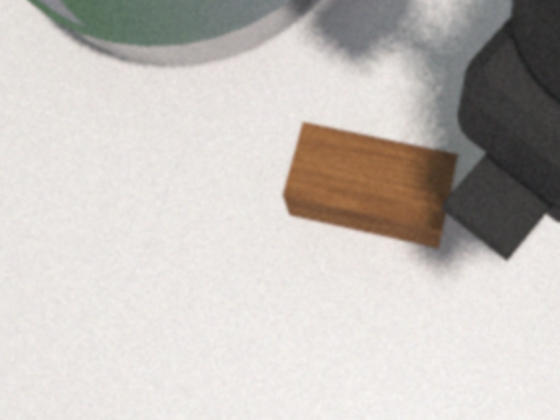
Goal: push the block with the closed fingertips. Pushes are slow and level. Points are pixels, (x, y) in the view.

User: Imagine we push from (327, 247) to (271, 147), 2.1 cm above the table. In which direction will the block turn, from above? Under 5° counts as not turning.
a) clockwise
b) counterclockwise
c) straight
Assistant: a

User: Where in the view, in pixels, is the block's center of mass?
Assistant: (371, 185)

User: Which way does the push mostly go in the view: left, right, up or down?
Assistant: up
